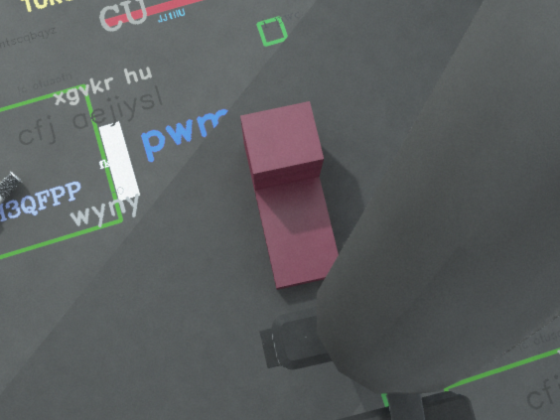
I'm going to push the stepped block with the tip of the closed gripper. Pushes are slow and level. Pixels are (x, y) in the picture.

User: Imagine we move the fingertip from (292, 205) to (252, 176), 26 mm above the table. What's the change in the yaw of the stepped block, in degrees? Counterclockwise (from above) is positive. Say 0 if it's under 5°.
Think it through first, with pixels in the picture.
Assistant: In the picture, it goes mostly left.
The center of mass is at (286, 175).
The push's line passes below the center of mass.
Pushing left, below the center of mass, turns it clockwise.
Answer: -8
